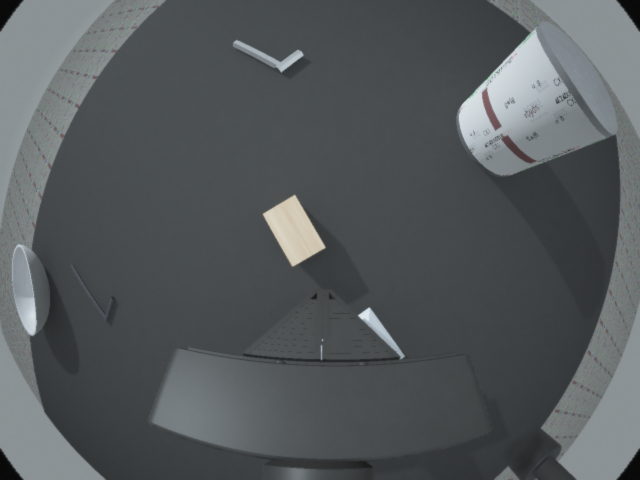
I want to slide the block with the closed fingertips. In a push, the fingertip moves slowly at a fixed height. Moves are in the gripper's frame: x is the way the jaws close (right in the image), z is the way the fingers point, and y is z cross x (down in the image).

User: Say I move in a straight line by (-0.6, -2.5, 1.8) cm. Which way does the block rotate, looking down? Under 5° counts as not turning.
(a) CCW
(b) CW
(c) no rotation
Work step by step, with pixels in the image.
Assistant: The push goes from (323, 293) to (313, 239).
In the image, it goes mostly up.
The center of mass is at (295, 231).
The push's line passes right of the center of mass.
Pushing up, right of the center of mass, turns it counterclockwise.
Answer: a
